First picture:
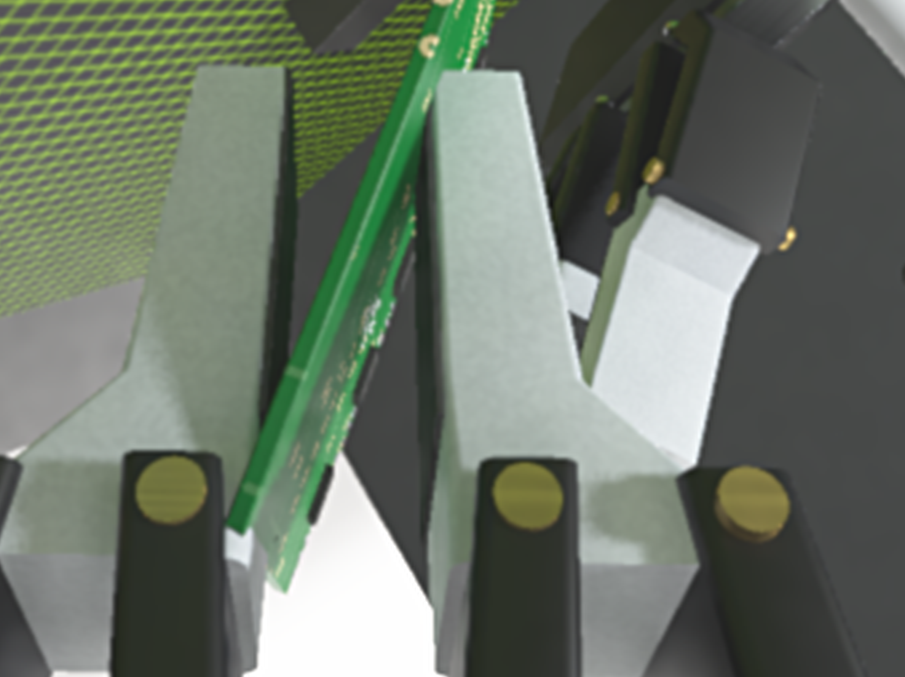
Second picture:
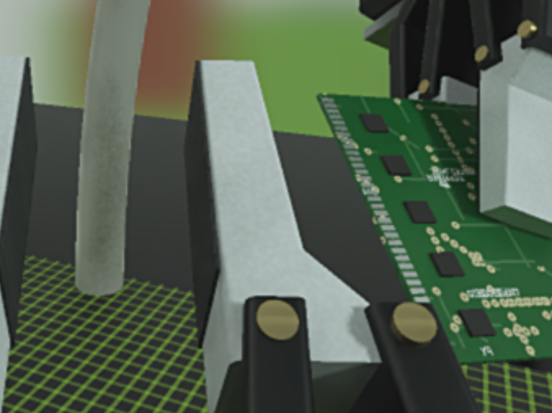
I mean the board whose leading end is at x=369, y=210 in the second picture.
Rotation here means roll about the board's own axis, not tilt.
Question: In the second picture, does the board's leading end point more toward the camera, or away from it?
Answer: toward

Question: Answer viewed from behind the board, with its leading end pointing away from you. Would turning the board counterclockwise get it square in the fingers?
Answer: yes
